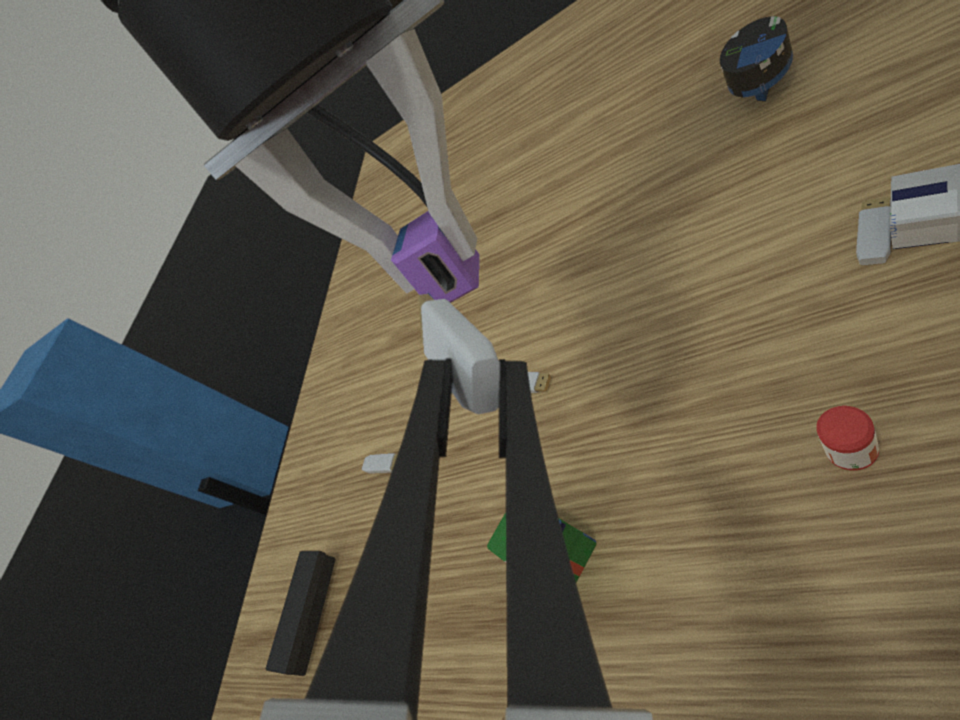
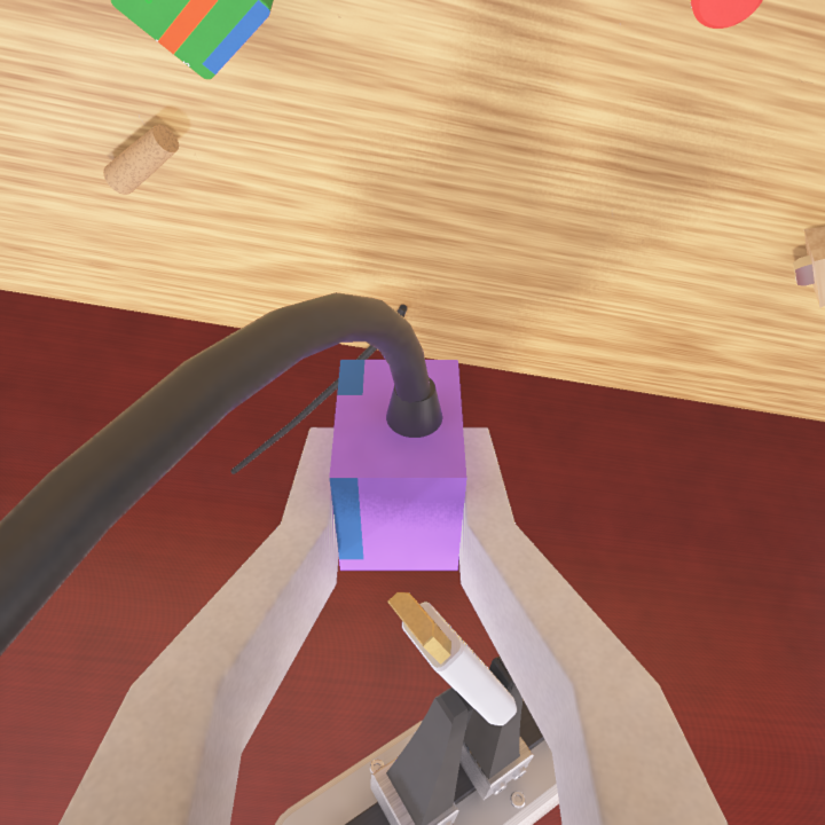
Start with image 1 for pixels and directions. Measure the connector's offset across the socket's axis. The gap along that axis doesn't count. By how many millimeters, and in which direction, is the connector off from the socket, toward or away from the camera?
2 mm toward the camera
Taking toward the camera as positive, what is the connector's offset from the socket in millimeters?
2 mm
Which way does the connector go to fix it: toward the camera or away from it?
Away from the camera, 2 mm.
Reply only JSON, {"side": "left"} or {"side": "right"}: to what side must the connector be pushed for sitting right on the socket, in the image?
{"side": "right"}
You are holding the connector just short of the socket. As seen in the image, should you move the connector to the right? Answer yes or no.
Yes
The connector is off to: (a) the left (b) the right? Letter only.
a
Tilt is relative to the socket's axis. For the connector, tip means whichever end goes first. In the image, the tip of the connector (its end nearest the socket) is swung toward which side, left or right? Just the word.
left
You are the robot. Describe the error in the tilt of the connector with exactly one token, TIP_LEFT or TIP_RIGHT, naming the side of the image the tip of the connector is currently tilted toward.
TIP_LEFT
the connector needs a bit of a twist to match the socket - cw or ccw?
ccw
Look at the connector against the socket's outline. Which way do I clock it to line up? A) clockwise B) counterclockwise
B
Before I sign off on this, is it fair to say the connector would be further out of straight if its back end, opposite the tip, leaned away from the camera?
No
